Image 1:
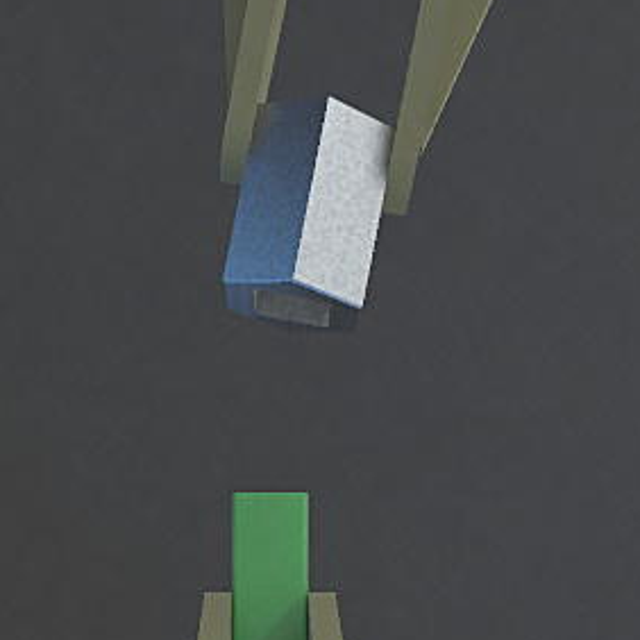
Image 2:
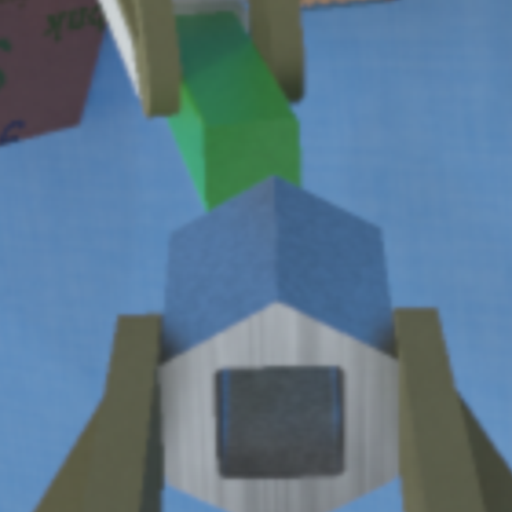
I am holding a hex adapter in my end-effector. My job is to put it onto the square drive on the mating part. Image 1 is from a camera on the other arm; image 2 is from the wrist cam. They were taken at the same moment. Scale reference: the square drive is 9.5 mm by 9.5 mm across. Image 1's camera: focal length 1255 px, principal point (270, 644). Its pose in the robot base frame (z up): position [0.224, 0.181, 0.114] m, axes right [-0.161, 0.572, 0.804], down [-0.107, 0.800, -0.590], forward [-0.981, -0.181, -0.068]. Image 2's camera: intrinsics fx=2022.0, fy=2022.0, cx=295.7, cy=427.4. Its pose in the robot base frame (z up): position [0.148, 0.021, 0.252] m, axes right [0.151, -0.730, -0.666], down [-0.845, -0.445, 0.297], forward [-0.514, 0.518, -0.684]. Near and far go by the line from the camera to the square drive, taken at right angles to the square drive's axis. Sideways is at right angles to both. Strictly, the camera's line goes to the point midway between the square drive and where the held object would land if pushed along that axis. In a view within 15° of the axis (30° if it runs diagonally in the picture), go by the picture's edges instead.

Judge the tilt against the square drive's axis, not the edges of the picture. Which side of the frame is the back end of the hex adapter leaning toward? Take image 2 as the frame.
Left
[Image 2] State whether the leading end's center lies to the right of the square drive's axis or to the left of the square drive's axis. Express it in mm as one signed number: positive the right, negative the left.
-3
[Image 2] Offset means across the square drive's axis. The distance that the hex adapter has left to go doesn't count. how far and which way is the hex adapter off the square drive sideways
3 mm left
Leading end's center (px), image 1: (291, 308)
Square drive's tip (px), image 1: (270, 499)
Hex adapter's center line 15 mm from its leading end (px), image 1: (313, 198)
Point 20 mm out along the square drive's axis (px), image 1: (270, 346)
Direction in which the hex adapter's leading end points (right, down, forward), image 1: [-0.19, 0.98, -0.06]
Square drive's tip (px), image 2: (253, 168)
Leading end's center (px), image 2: (277, 284)
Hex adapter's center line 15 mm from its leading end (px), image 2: (279, 368)
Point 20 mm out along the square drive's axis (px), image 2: (296, 254)
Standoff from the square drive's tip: 25 mm
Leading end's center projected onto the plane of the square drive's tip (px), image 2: (224, 172)
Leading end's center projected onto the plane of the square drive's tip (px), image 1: (291, 499)
